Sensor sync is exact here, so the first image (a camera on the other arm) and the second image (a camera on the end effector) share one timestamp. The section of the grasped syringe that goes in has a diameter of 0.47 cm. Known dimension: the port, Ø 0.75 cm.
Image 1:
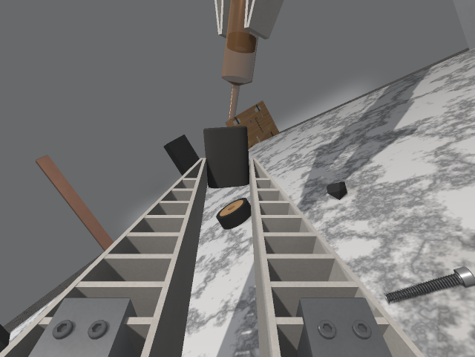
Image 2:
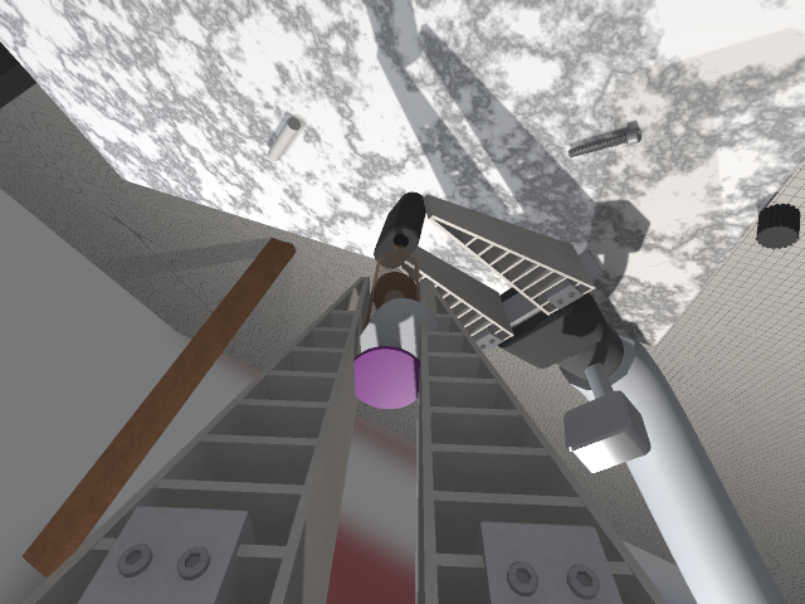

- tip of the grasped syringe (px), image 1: (231, 119)
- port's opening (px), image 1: (233, 126)
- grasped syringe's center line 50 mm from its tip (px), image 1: (243, 31)
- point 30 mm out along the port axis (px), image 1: (230, 75)
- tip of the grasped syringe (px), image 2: (399, 248)
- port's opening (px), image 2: (401, 240)
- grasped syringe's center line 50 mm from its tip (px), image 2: (394, 303)
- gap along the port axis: 4.2 mm
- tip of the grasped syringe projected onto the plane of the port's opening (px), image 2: (401, 243)
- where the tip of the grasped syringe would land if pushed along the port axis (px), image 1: (232, 126)
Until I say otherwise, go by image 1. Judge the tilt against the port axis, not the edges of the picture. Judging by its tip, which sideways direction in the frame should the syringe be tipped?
Right
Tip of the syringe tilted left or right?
Left
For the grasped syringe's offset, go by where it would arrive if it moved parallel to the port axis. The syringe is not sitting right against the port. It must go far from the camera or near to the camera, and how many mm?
Far from the camera, by 1.0 mm.
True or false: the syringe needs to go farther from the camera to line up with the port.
True
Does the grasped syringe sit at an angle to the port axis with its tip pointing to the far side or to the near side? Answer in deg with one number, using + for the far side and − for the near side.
-1
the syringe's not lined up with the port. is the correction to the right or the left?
to the right
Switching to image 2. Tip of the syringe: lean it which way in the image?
Right
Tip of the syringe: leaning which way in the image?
Left
